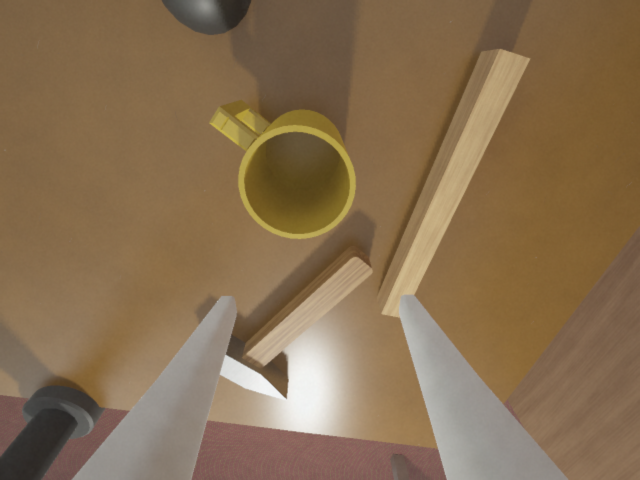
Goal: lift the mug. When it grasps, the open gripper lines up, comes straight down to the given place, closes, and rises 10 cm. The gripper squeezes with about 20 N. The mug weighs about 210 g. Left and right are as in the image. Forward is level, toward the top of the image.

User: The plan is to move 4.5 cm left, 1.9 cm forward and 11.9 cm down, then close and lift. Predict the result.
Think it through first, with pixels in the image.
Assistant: Open fingertips: (207, 180) and (303, 180)
Their height above the table: 5.8 cm
Way in: clear.
The fingers overlap it by 3.8 cm from their tips.
Width at the pads: 0.7 cm
Once gripped, the pads press on it about 10° from head-on.
Weight: about 210 g
Center of mass: (294, 159), 3.1 cm horizontally from the middle of where it's gripped
The pads can hold that.
Answer: It's held firmly, and lifts cleanly.

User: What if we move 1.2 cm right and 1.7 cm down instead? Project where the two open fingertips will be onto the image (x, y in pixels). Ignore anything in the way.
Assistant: (269, 281) and (416, 280)

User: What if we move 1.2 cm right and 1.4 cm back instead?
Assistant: (265, 329) and (421, 328)
